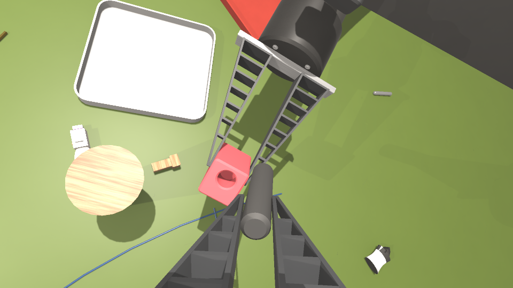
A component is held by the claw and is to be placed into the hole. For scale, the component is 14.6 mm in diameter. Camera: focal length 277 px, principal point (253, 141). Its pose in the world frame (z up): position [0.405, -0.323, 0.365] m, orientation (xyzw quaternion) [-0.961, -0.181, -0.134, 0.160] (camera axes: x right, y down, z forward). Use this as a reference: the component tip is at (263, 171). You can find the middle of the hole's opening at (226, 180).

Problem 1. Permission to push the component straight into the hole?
No. Swing the component's tail end 3° to the right, pivoting on its tip. Move the component 26.3 mm to the left and 21.3 mm further from the camera. Then slide it straight in.
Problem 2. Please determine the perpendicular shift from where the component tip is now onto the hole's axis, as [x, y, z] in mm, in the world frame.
[-19.1, -20.6, -18.8]
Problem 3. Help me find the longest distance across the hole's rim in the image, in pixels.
19 px
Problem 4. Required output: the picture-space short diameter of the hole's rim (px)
17 px
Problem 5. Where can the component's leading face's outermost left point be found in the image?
(255, 170)
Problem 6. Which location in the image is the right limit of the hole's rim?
(235, 181)
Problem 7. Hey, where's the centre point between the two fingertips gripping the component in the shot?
(257, 199)
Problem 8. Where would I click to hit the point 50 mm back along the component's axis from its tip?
(258, 206)
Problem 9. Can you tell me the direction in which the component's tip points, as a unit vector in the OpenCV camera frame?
[0.09, -0.27, 0.96]
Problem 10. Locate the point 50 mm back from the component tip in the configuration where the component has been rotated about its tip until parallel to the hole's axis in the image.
(262, 208)
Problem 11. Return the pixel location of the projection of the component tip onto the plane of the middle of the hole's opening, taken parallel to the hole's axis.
(263, 161)
